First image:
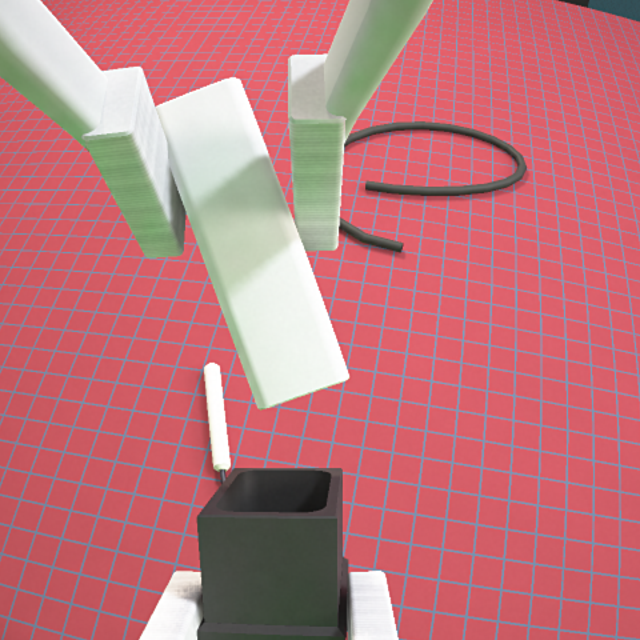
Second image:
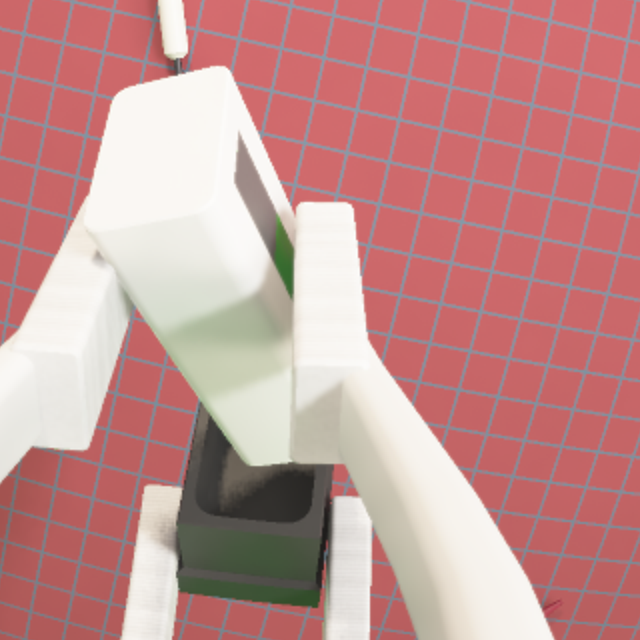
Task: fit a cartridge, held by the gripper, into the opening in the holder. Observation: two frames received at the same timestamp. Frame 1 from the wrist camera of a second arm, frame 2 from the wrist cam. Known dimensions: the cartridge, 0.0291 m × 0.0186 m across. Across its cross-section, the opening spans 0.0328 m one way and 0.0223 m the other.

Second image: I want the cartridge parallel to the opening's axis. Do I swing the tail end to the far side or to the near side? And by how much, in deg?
1° to the near side
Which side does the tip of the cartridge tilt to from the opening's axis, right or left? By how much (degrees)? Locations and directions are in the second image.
18° right
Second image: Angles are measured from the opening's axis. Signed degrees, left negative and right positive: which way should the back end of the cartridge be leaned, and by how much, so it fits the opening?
+18°
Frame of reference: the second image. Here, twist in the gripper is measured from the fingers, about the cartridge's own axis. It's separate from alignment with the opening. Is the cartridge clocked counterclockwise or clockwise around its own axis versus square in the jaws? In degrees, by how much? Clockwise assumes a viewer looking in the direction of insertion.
0°
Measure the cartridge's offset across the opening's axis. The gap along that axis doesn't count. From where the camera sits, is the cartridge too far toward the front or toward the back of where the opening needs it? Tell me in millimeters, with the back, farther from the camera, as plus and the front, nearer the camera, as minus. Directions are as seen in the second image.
-0.9 mm
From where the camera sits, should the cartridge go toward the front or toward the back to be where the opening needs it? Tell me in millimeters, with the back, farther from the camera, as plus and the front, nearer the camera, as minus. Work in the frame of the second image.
+0.9 mm
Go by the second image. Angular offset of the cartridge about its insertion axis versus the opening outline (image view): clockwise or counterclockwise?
counterclockwise
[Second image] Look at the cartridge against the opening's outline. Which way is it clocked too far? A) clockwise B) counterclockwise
B
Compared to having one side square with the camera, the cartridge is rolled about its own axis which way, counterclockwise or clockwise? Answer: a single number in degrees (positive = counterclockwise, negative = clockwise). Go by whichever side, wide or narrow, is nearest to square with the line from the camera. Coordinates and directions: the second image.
-25
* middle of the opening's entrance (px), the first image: (278, 488)
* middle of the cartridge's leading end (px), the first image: (304, 387)
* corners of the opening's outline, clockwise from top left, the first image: (241, 469), (332, 470), (325, 512), (211, 511)
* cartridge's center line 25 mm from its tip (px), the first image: (264, 274)
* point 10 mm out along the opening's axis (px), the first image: (276, 443)
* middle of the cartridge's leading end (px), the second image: (295, 392)
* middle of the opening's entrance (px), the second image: (260, 446)
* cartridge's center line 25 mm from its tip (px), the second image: (250, 310)
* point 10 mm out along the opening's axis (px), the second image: (260, 421)
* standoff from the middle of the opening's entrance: 22.2 mm
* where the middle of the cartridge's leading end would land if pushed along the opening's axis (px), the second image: (292, 450)
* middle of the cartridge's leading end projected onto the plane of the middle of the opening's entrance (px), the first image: (306, 489)
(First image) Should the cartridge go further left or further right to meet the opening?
left
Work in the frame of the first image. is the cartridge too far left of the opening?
no
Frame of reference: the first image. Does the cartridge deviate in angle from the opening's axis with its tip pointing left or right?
right
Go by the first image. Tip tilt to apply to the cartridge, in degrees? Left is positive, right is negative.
+18°
